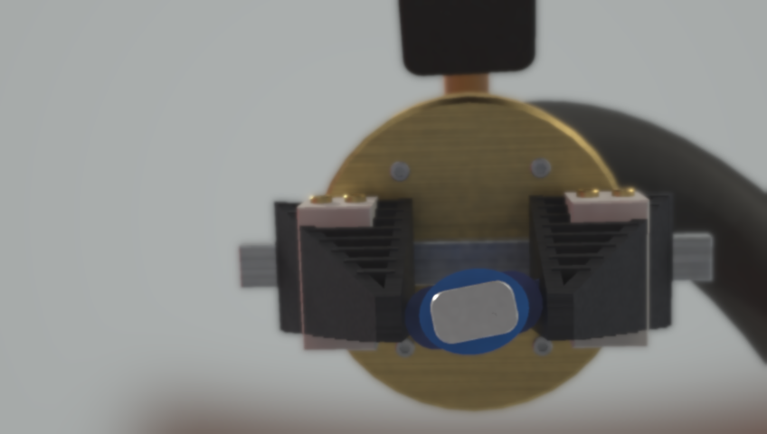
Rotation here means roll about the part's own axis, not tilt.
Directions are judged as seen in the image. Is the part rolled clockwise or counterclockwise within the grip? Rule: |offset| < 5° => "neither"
Counterclockwise
